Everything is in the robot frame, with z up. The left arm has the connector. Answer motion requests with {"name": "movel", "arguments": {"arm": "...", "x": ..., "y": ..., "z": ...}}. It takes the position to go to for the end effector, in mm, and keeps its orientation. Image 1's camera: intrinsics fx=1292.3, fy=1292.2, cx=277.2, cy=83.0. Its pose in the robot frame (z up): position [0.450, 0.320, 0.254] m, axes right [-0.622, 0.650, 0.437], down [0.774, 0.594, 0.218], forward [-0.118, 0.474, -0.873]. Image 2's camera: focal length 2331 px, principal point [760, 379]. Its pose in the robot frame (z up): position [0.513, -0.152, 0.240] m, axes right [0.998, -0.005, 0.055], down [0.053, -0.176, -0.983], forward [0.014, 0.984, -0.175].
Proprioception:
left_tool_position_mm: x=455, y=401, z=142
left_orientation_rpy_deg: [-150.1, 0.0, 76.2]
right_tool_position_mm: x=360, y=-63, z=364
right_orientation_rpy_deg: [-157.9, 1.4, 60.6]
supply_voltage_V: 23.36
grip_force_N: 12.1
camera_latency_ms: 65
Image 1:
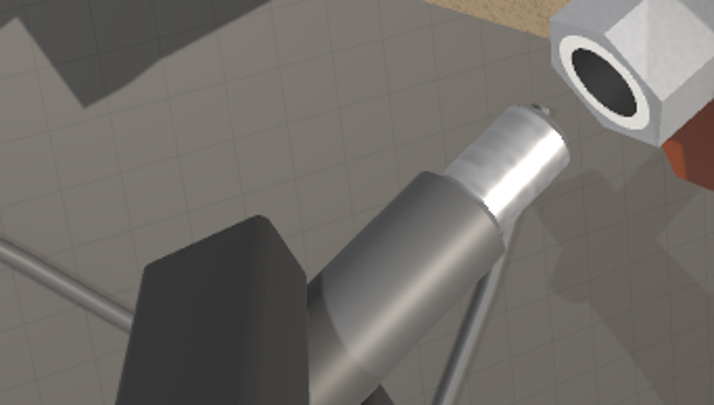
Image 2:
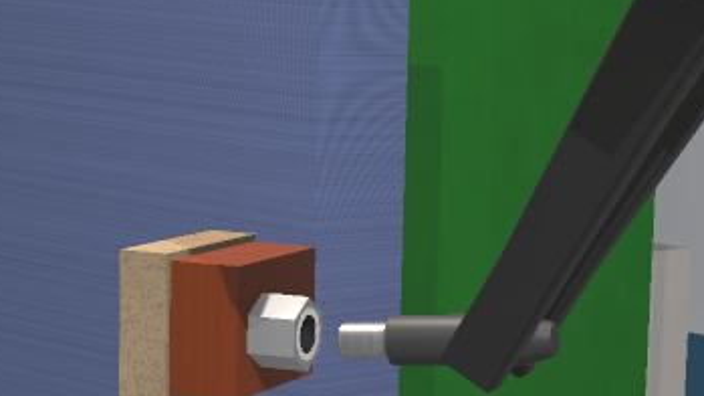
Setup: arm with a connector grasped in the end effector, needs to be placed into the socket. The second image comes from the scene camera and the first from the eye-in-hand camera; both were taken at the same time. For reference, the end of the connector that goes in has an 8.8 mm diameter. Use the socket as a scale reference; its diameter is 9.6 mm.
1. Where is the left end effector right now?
x=455, y=401, z=142
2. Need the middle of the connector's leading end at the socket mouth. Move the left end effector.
{"name": "movel", "arguments": {"arm": "left", "x": 447, "y": 403, "z": 143}}
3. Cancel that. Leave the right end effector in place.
{"name": "movel", "arguments": {"arm": "right", "x": 360, "y": -63, "z": 364}}
